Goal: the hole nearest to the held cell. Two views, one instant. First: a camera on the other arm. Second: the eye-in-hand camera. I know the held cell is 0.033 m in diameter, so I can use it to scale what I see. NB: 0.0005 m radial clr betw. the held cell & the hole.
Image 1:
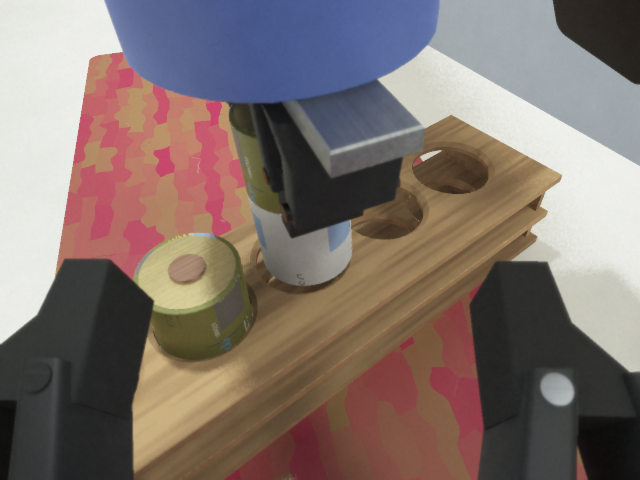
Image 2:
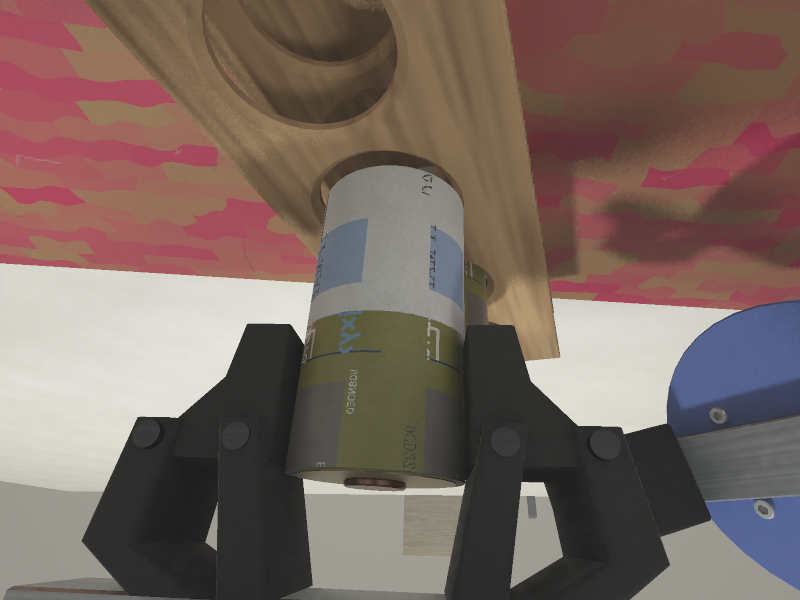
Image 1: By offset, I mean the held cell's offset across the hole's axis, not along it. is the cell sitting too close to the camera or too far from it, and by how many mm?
too close to the camera, 1 mm

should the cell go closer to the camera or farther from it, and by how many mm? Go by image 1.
farther from the camera, 1 mm

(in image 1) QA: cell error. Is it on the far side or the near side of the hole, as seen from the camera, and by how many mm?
Near side, 1 mm

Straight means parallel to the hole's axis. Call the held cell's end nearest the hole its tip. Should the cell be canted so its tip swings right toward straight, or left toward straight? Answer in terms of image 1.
Left

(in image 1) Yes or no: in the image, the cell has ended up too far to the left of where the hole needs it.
No

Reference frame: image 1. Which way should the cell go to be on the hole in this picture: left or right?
left

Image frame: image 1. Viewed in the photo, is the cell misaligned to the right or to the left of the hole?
Right
